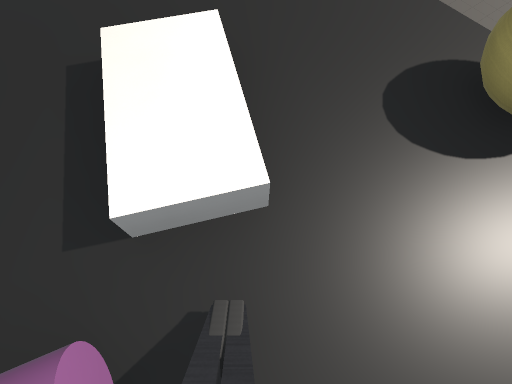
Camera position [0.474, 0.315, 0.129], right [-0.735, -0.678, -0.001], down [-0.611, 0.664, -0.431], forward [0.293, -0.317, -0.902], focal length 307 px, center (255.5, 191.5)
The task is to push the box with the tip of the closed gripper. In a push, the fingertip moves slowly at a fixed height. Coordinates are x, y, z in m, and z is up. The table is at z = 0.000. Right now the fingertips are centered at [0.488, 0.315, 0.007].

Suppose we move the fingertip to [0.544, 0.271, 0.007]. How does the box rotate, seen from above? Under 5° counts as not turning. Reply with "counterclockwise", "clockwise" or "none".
counterclockwise
